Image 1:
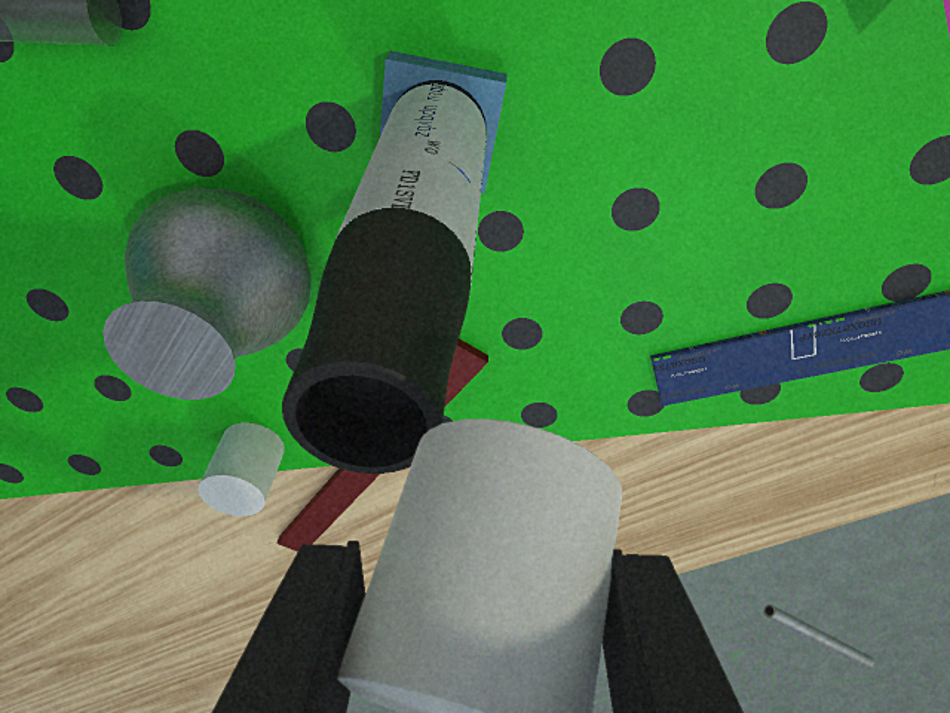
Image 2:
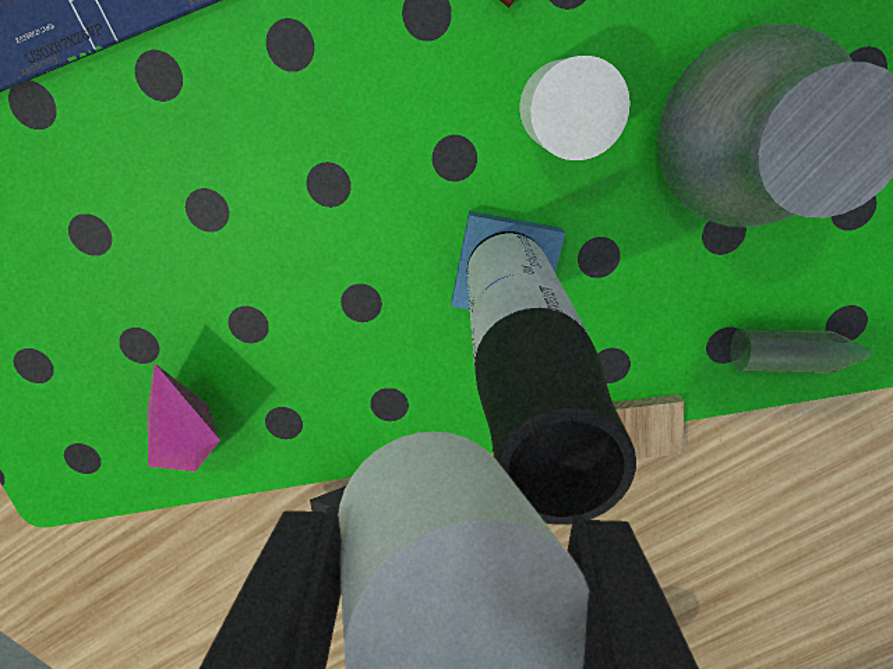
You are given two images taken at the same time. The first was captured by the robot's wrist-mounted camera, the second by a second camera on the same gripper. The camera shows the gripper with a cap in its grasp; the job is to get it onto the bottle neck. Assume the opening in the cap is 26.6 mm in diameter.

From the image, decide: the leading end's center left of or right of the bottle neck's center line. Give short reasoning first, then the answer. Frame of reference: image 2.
Leading end at [427, 516], bottle neck at [566, 470]
Gap along the axis ≈ 10.3 mm
Pushed straight on, it lands at [429, 478]
Its miss has a component of 136.3 px left
Scale that way ≈ 5.51 px/mm
Offset = 136.3 / 5.51 = 24.7 mm
Final answer: left

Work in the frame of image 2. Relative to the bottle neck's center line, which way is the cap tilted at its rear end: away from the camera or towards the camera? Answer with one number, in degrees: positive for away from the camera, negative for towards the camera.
-12

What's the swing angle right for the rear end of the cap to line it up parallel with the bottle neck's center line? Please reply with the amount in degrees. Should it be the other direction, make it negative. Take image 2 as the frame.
-14

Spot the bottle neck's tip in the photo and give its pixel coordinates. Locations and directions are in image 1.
[361, 424]

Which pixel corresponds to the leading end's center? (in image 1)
[517, 474]

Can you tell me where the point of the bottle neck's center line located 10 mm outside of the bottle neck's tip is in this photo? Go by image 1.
[348, 474]

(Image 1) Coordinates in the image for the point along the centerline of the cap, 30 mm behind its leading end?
[461, 704]

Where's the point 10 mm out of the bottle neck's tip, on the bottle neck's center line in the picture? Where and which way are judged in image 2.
[576, 507]

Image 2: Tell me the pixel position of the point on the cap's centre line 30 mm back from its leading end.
[470, 631]

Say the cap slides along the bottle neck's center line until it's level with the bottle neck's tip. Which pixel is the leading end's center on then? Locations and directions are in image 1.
[517, 421]

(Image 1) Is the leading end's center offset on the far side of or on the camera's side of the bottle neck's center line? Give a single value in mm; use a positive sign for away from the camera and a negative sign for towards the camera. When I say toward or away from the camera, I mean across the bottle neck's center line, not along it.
-5.1
